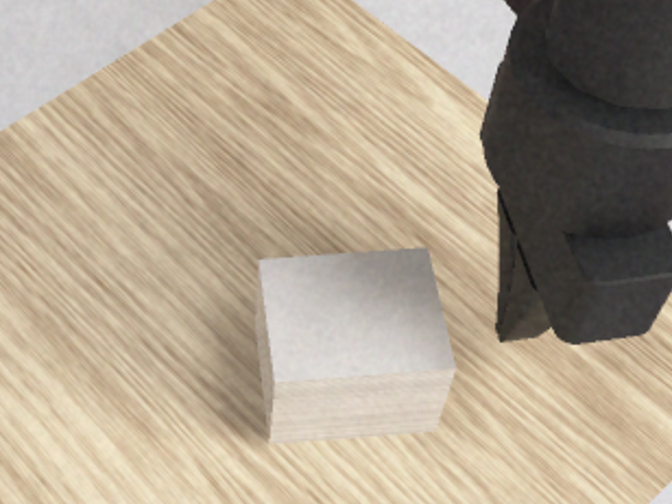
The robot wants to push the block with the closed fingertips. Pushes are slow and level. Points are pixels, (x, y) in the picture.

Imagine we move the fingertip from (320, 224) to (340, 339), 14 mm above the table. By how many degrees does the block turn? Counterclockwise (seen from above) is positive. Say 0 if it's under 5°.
0
